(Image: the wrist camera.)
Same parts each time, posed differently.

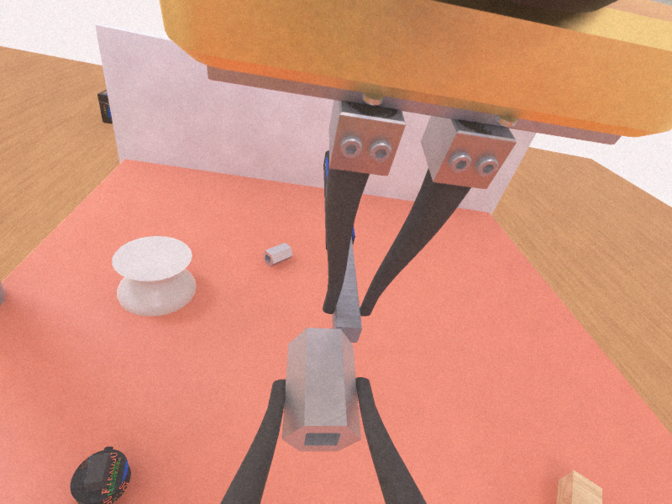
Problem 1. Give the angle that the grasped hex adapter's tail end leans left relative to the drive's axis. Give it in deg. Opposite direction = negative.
0
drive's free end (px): [347, 335]

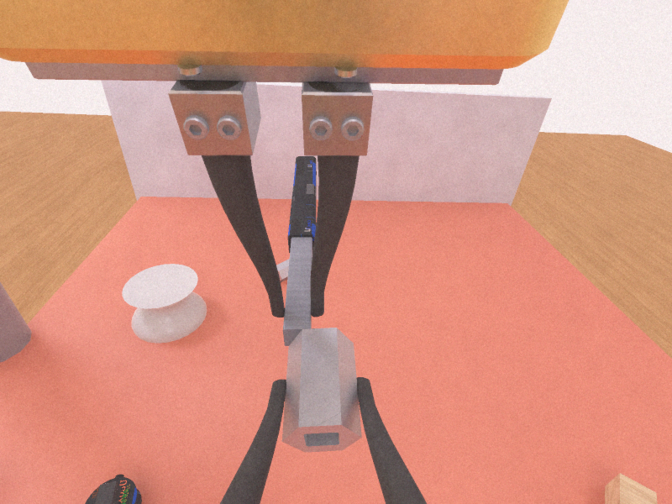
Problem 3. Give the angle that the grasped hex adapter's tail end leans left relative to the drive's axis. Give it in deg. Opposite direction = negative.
0
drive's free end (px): [297, 337]

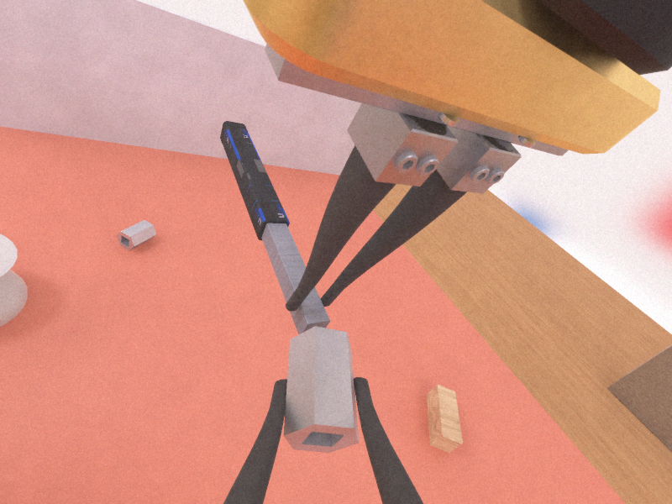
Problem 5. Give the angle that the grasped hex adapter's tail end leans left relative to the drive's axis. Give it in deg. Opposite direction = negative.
+19
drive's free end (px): [315, 329]

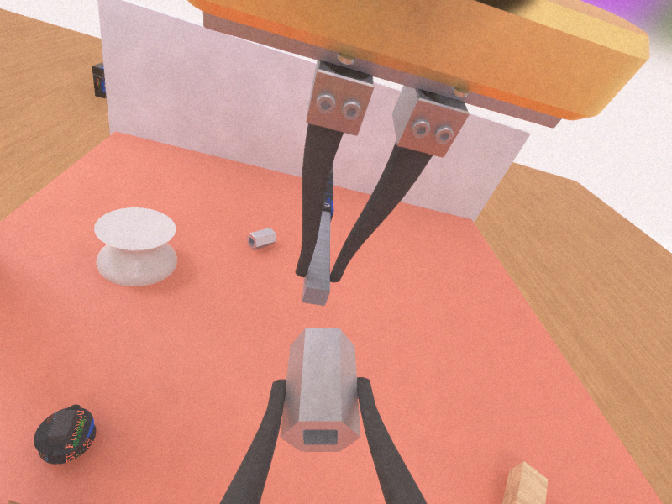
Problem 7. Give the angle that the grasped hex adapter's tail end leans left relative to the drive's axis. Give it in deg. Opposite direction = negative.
0
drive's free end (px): [315, 296]

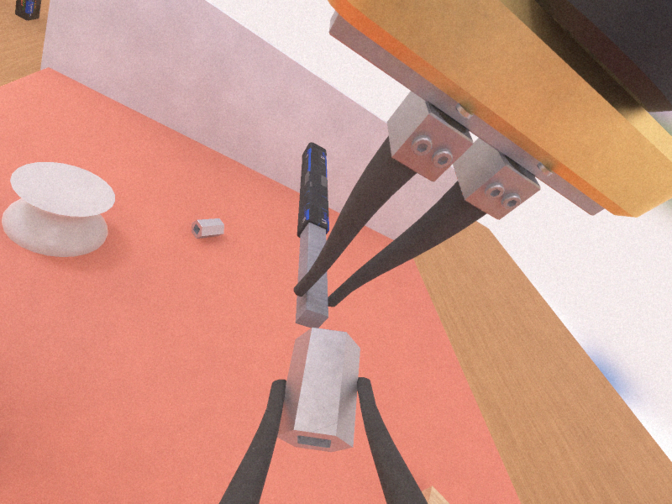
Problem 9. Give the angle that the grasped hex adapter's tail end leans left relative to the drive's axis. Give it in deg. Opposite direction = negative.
+9
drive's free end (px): [311, 319]

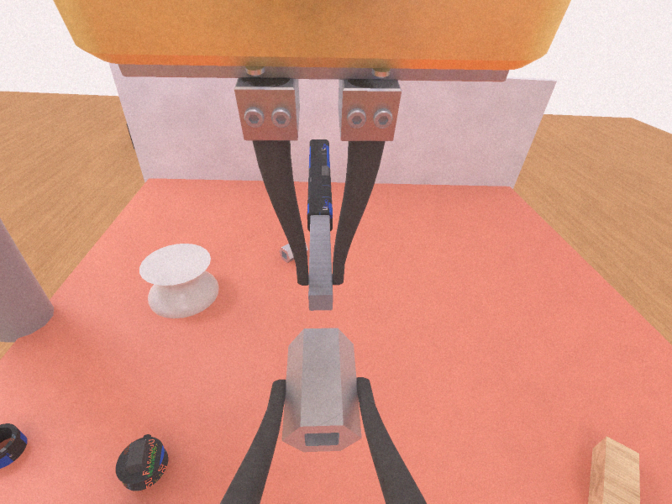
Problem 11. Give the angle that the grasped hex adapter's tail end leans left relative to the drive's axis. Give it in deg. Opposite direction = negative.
0
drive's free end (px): [320, 302]

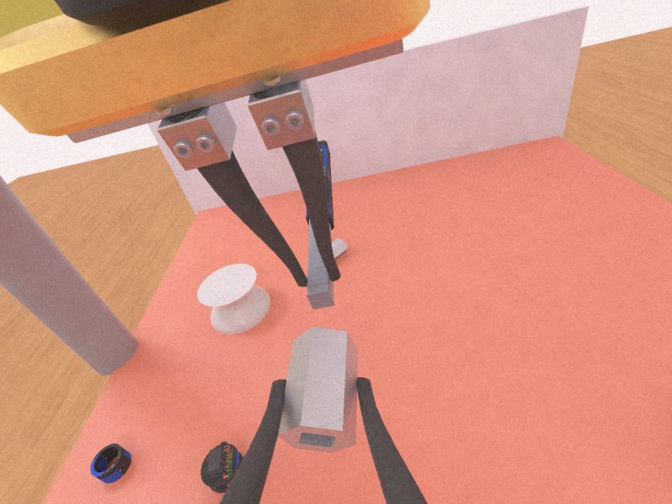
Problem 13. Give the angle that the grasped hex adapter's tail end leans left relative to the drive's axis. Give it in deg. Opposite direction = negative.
+6
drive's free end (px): [320, 300]

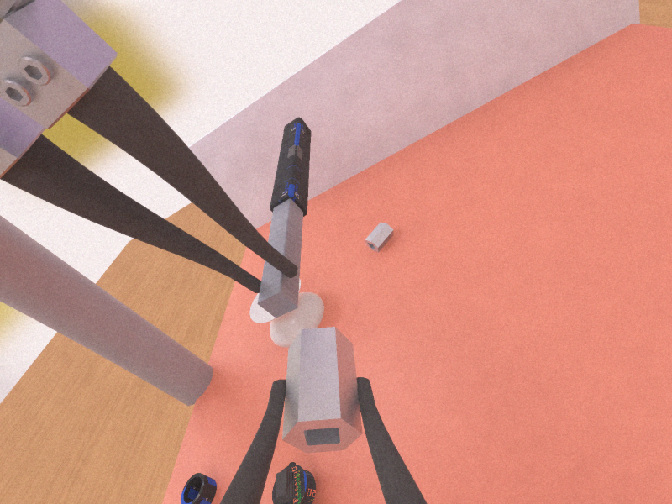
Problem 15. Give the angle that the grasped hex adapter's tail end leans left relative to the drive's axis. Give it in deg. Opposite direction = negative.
-1
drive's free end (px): [277, 305]
